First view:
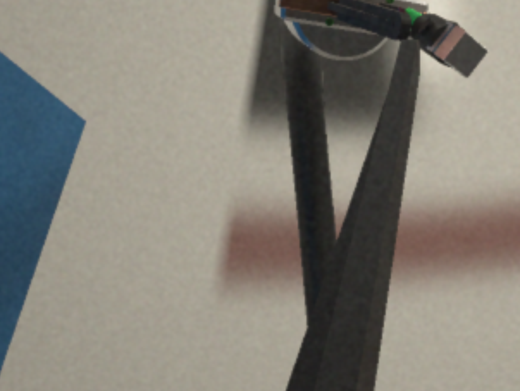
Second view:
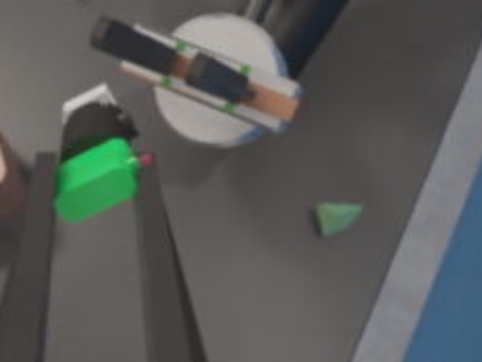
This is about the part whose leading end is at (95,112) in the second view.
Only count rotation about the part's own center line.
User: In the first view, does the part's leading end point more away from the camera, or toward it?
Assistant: toward
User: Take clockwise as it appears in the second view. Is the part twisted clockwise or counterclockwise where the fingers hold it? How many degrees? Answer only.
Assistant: 28° counterclockwise
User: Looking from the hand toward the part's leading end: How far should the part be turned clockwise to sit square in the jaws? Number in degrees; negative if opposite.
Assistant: 28
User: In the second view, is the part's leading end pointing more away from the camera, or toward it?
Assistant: away
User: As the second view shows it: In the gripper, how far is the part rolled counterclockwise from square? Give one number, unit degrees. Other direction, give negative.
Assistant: 28
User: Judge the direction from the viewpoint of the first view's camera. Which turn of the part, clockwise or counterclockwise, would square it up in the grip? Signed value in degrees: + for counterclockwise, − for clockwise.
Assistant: 28
